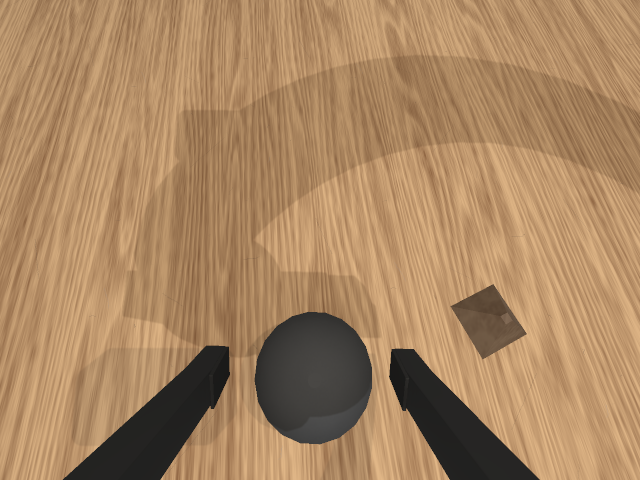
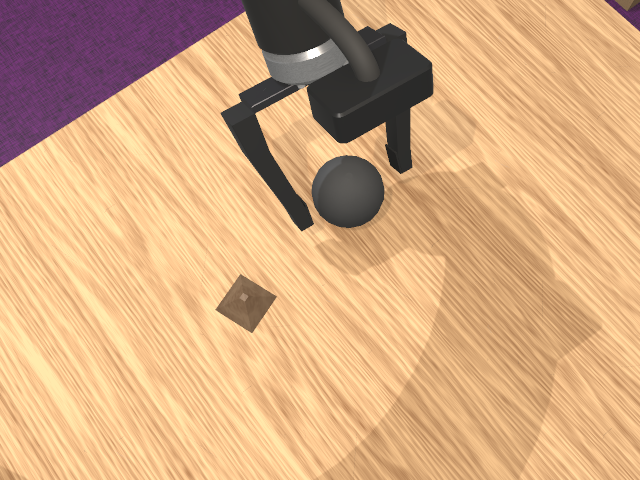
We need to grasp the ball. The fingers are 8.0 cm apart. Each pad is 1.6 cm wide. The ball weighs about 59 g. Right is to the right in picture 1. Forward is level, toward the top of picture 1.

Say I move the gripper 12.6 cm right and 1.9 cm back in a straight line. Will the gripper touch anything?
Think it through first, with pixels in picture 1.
Path of the gripper's tip: (310, 361) to (568, 404)
Height above the table: 3.0 cm to 3.0 cm
After 1.3 cm, a finger hits the ball at (254, 379).
Answer: Yes
